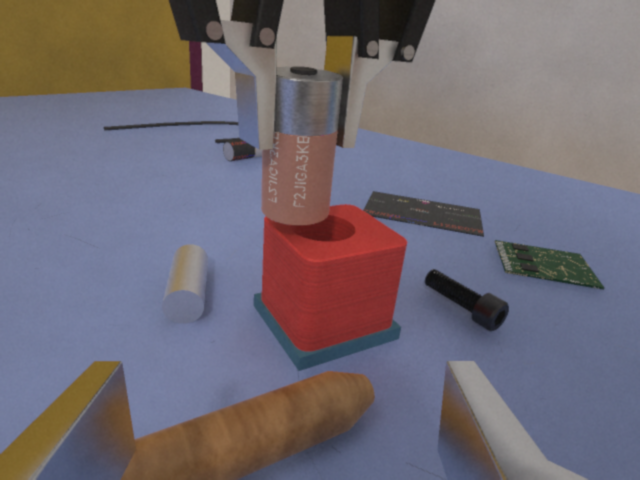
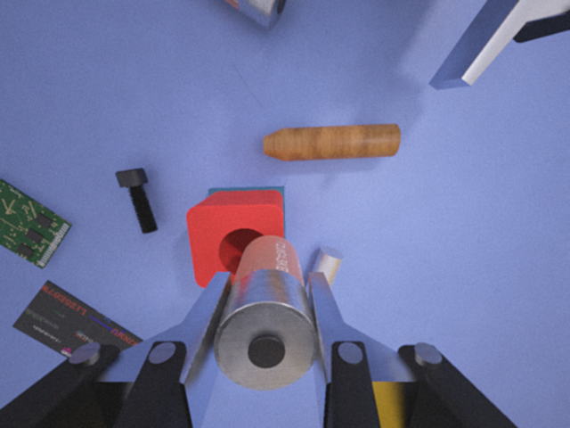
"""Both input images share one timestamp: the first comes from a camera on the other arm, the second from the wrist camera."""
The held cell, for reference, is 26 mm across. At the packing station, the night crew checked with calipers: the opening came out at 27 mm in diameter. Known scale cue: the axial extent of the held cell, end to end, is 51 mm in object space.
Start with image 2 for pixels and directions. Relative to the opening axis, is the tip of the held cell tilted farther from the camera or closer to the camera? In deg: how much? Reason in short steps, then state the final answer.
Tip at (270, 261)
50 mm back along its center line: (266, 349)
If it were straight, that would be at (260, 358)
The difference has a component of 9.9 px closer to the camera
At about 3.26 px/mm, that's 9.9 / 3.26 = 3.0 mm
Its tail end leans asin(3.0 / 50) = 3° that way, so its tip points farther from the camera
Final answer: 3 degrees farther
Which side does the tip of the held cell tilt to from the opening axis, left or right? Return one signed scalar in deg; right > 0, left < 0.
-1
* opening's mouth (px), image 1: (322, 226)
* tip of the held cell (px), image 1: (295, 210)
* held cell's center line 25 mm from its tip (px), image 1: (299, 146)
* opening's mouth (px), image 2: (245, 253)
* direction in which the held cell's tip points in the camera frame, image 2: [-0.06, -0.21, 0.98]
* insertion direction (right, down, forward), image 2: [-0.03, -0.26, 0.97]
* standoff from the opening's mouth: 8.7 mm
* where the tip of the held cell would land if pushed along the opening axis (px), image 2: (271, 253)
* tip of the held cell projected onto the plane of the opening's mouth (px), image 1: (293, 230)
